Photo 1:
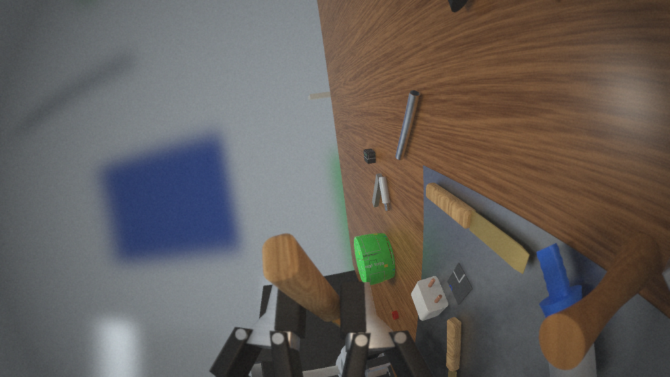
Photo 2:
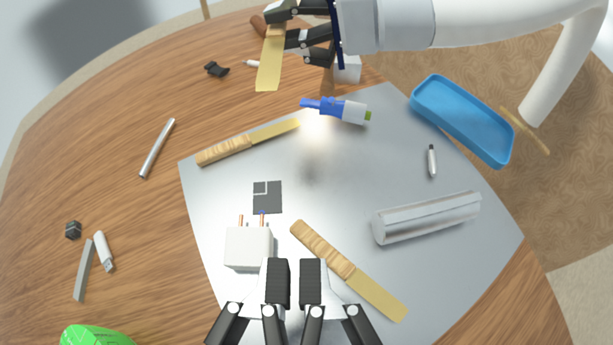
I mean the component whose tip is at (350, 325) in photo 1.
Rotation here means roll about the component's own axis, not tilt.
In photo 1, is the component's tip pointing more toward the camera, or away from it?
away
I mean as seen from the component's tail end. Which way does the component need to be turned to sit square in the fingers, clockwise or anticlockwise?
clockwise
